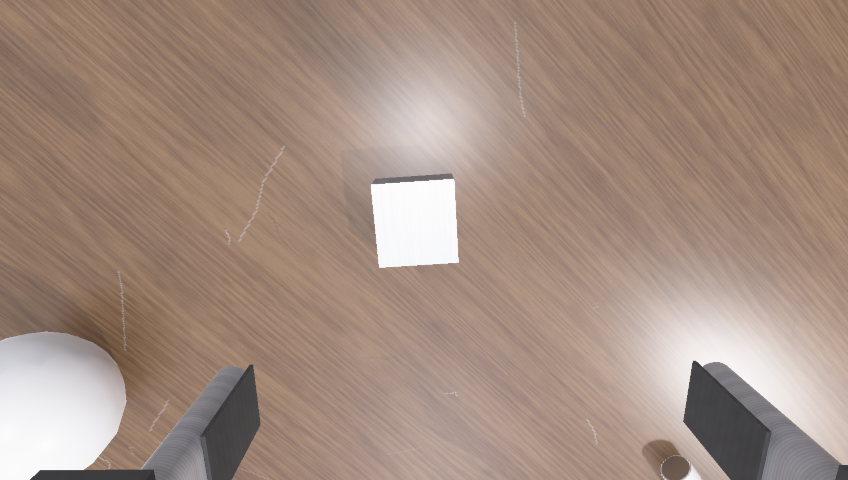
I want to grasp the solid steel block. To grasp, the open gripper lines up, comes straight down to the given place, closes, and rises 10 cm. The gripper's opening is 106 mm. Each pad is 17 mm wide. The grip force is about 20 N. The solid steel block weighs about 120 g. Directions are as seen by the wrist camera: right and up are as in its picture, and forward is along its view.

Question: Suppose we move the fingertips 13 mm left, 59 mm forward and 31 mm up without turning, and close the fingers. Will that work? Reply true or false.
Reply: false
